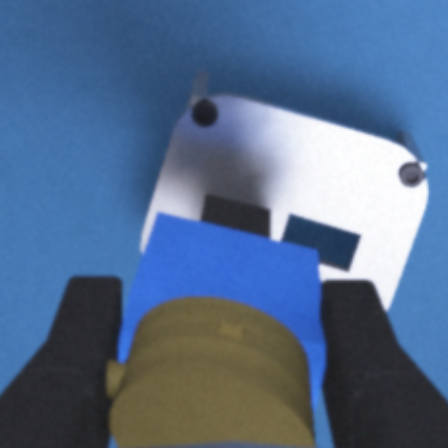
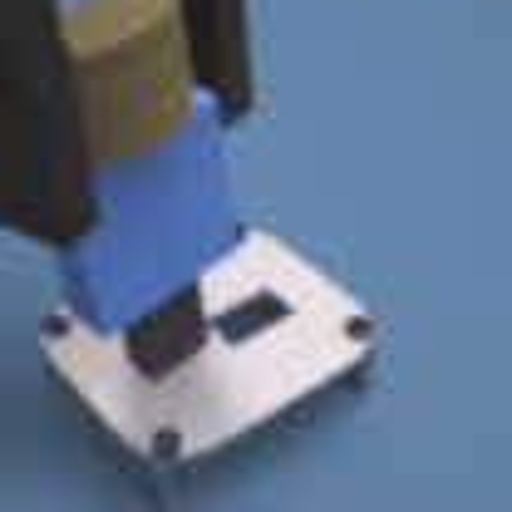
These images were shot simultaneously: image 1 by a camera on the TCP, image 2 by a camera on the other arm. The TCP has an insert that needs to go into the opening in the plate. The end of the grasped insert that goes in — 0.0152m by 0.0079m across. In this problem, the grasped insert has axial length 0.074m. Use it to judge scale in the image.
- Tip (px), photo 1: (235, 217)
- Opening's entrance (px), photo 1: (319, 243)
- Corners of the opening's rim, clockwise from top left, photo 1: (289, 212), (363, 234), (349, 273), (276, 251)
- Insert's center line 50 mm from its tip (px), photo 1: (222, 342)
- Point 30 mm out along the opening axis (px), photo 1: (333, 329)
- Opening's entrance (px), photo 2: (250, 316)
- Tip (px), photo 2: (170, 355)
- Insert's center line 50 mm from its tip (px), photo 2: (126, 145)
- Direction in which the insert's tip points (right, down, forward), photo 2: [0.18, 0.79, 0.59]
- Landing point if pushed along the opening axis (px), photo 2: (170, 358)
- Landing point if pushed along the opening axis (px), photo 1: (235, 215)

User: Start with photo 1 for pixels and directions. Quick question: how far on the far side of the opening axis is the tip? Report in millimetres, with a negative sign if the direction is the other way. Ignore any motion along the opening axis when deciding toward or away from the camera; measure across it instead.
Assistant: -7.7

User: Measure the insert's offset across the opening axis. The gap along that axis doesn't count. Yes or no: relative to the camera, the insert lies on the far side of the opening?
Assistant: No

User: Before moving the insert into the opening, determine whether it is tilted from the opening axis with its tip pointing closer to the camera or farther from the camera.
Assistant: Farther

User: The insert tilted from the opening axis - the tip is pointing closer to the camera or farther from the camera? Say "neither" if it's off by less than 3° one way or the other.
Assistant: Farther

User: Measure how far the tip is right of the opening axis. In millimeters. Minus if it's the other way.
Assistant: -18.6

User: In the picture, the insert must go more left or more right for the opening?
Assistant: More right

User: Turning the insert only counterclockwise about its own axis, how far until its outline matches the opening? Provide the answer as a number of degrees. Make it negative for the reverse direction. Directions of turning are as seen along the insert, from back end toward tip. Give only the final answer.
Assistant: -5

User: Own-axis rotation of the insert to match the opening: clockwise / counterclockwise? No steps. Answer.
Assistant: Clockwise

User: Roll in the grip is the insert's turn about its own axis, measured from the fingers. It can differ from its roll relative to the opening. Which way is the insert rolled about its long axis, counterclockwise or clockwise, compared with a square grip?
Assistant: Clockwise

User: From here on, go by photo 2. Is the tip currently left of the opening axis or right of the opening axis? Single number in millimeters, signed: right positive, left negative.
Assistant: -16.5

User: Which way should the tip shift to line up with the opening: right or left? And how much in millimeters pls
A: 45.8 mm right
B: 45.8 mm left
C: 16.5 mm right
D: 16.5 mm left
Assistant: C
